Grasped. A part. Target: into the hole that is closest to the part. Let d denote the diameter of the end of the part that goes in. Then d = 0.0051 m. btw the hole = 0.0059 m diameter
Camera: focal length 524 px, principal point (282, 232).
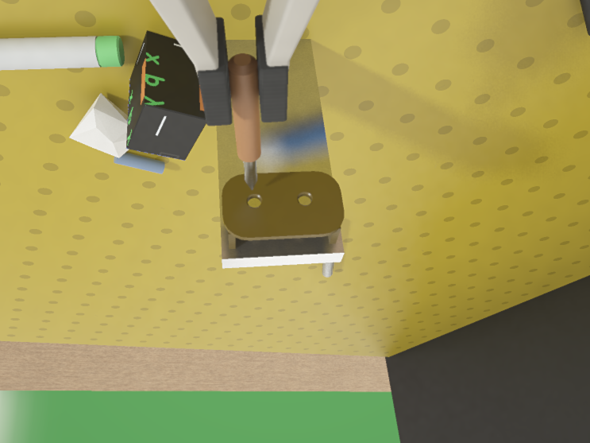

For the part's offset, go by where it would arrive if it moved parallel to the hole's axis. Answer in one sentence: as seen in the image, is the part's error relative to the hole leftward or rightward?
Its error is leftward.
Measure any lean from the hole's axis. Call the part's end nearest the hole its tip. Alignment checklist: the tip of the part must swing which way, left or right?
left
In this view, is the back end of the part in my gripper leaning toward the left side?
Yes
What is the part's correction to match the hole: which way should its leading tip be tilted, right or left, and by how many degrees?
Left, 3.2 degrees
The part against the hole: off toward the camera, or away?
away
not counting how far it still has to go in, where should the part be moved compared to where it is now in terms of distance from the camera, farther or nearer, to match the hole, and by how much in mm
nearer, 3 mm
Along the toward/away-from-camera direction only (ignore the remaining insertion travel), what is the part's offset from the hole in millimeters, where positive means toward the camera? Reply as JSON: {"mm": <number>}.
{"mm": -3}
